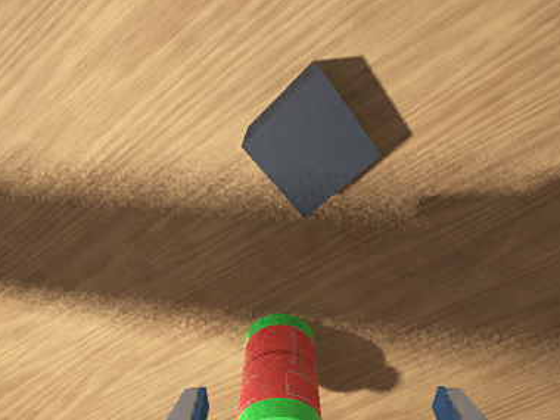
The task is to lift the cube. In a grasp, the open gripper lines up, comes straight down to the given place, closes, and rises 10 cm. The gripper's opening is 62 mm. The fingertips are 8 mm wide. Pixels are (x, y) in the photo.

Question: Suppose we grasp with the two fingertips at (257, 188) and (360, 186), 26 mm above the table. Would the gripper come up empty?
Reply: Yes.
